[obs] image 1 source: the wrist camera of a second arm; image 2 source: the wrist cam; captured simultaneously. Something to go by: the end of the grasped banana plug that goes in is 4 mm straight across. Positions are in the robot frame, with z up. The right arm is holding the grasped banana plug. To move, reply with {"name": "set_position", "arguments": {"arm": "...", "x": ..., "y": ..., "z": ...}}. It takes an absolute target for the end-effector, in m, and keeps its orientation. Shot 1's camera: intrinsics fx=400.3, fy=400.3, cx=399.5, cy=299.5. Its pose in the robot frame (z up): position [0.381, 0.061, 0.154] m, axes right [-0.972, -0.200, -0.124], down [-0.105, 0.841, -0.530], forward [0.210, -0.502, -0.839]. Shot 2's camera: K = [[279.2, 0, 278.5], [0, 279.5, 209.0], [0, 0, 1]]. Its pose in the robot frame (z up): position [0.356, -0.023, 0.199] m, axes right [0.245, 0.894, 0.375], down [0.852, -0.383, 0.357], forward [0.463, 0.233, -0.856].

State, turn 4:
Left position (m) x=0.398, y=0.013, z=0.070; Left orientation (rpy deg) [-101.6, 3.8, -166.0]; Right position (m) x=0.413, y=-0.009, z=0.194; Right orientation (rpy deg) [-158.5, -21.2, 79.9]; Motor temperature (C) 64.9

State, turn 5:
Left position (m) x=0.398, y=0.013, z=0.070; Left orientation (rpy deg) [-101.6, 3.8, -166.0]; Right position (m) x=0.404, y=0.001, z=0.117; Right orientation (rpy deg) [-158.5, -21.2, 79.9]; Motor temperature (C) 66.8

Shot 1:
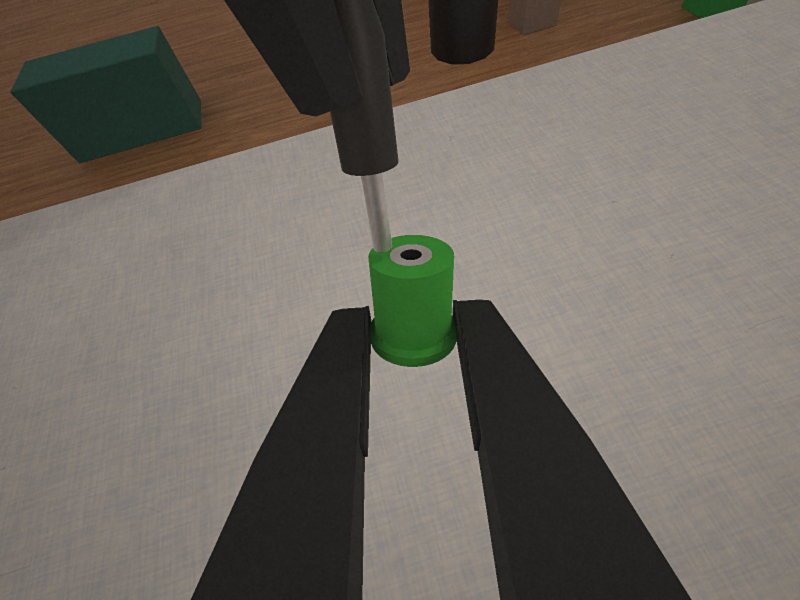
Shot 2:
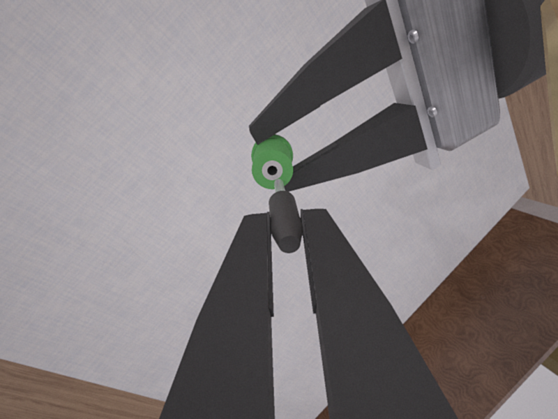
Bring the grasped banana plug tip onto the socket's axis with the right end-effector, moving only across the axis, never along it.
{"name": "set_position", "arguments": {"arm": "right", "x": 0.398, "y": 0.000, "z": 0.116}}
